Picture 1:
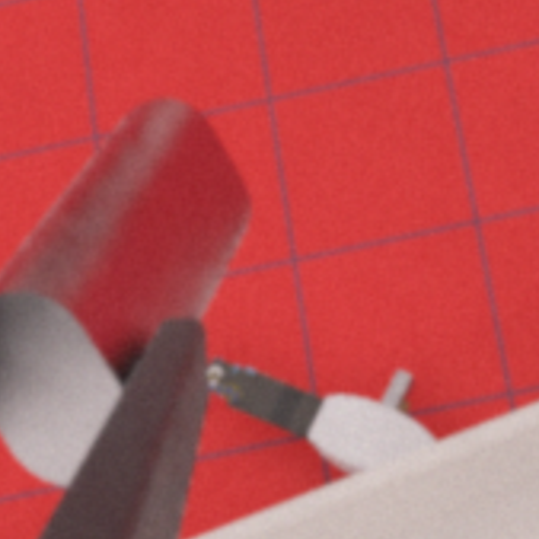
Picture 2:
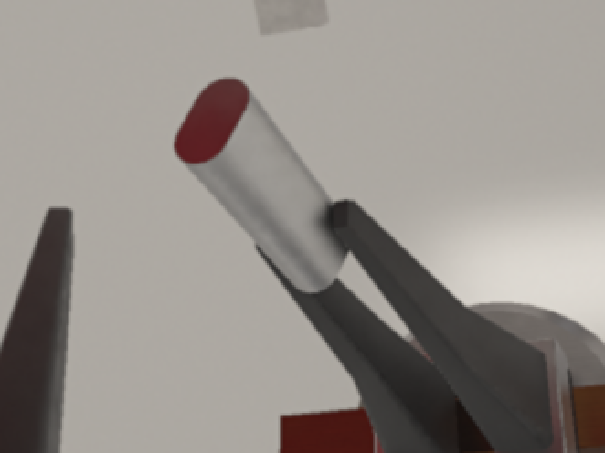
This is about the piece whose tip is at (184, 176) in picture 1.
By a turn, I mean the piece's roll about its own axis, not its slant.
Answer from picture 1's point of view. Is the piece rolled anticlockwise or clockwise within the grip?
Anticlockwise
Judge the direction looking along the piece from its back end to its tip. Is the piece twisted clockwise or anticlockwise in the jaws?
Anticlockwise
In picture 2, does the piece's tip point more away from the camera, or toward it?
Toward
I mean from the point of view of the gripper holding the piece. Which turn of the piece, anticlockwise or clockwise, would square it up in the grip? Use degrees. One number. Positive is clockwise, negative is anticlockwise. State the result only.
28
